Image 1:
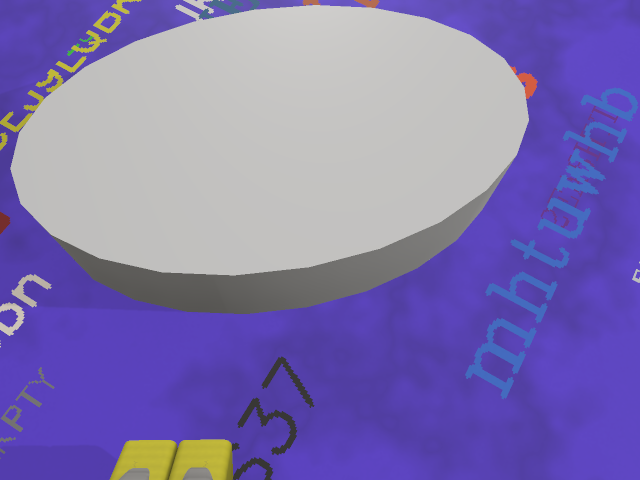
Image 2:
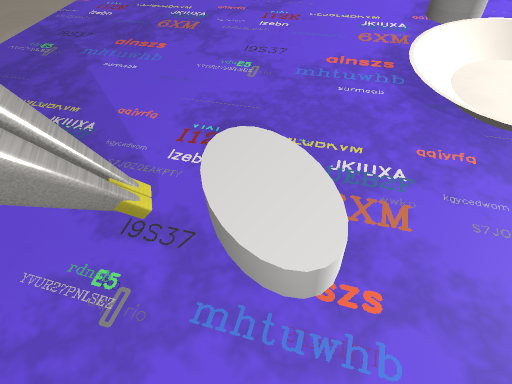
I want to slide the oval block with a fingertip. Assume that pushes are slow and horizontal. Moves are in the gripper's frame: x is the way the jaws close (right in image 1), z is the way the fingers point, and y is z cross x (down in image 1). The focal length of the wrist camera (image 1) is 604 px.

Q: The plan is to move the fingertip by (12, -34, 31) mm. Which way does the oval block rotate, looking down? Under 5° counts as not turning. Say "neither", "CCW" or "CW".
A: neither

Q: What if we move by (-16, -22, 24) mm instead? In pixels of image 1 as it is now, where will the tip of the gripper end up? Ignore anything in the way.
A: (114, 294)

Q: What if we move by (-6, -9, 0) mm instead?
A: (142, 418)

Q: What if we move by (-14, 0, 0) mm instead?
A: (100, 460)
